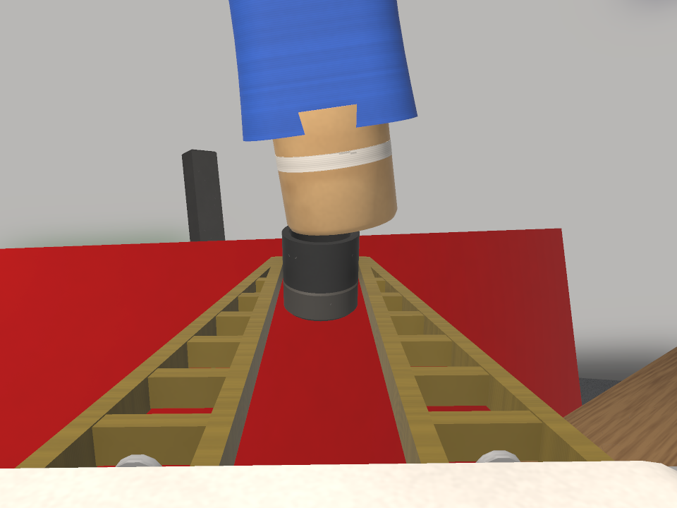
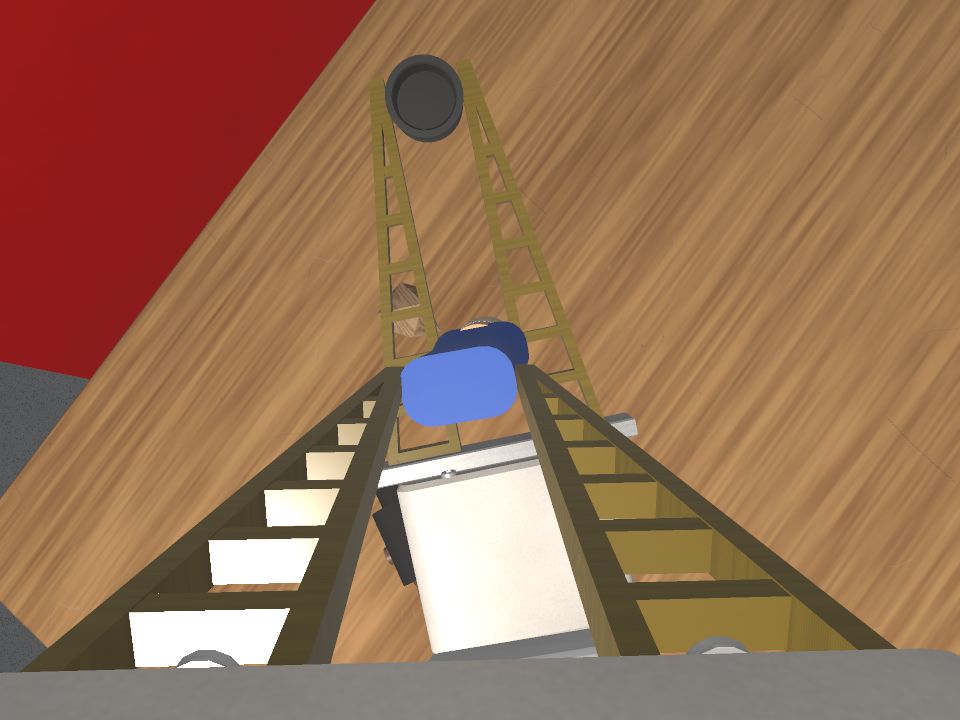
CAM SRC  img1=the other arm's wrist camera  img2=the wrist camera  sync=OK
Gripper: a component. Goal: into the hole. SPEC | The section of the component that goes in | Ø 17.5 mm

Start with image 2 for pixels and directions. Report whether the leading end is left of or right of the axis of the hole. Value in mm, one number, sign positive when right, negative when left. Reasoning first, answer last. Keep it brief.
Leading end at (487, 345), hole at (424, 96)
Gap along the axis ≈ 27.1 mm
Pushed straight in, it lands at (483, 329)
Its miss has a component of 57.9 px right
Scale that way ≈ 3.17 px/mm
Offset = 57.9 / 3.17 = 18.3 mm
So: +18.3
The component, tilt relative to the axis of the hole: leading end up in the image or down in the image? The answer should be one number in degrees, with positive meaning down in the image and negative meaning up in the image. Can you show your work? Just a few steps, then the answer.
Leading end at (487, 345)
50 mm back along its center line: (461, 381)
If it were straight, that would be at (495, 390)
The difference has a component of 7.6 px up in the image
At about 4.28 px/mm, that's 7.6 / 4.28 = 1.8 mm
Its back end leans asin(1.8 / 50) = 2° that way, so its leading end points down in the image
So: +2
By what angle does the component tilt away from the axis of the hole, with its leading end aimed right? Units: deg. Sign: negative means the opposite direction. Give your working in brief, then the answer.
Leading end at (487, 345)
50 mm back along its center line: (461, 381)
If it were straight, that would be at (495, 390)
The difference has a component of 34.4 px left
At about 4.42 px/mm, that's 34.4 / 4.42 = 7.8 mm
Its back end leans asin(7.8 / 50) = 9° that way, so its leading end points right
So: +9
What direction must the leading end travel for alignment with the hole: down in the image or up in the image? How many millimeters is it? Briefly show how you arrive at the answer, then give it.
Leading end at (487, 345), hole at (424, 96)
Gap along the axis ≈ 27.1 mm
Pushed straight in, it lands at (483, 329)
Its miss has a component of 232.5 px down in the image
Scale that way ≈ 3.23 px/mm
Offset = 232.5 / 3.23 = 72.0 mm
So: up, 72.0 mm
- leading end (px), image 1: (342, 219)
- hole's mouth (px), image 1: (320, 231)
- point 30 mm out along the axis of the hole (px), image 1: (320, 132)
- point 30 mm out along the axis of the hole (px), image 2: (419, 82)
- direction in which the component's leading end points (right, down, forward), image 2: [0.13, -0.19, 0.97]
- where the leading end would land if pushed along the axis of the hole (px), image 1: (340, 365)
